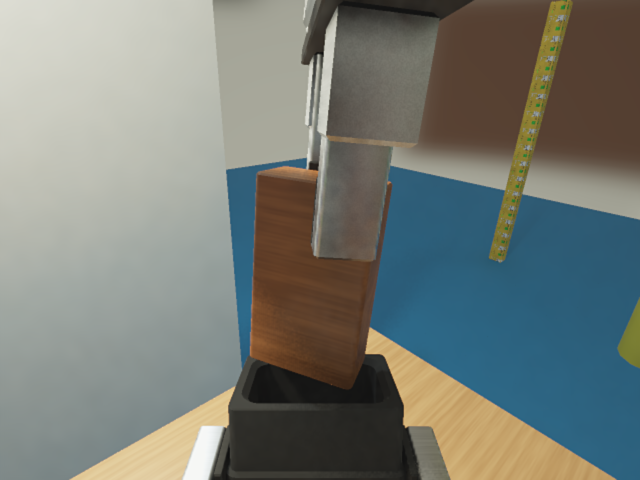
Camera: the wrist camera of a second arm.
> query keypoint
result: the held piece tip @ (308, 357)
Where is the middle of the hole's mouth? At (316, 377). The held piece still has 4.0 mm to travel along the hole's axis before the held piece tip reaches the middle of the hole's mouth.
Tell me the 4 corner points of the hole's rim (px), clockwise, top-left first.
(258, 359), (373, 359), (387, 399), (245, 399)
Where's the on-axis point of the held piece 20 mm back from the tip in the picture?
(312, 309)
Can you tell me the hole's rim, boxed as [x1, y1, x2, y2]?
[245, 359, 387, 399]
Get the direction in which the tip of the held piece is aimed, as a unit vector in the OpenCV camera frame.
[-0.09, 0.94, 0.33]
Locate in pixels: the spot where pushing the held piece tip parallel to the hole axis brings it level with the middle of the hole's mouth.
(308, 367)
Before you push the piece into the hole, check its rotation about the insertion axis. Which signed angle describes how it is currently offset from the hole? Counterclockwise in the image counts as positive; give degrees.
-21°
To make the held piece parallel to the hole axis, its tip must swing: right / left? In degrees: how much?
5° right
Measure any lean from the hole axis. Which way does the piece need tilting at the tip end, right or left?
Right
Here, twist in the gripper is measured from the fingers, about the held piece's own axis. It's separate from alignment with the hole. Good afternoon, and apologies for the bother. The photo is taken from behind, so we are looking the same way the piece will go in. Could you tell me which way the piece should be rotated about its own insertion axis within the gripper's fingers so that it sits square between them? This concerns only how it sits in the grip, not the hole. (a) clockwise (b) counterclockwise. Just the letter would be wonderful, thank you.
b
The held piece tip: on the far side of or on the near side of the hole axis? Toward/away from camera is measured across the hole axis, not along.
Far side
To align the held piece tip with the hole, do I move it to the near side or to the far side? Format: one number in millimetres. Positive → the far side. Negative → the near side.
-7.0
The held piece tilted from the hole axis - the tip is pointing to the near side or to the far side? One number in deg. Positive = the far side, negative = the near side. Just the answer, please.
+10
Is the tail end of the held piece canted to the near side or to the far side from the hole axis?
Near side
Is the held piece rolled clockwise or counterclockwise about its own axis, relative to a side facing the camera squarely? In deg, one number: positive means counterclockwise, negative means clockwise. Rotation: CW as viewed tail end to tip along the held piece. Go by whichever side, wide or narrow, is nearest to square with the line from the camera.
-19
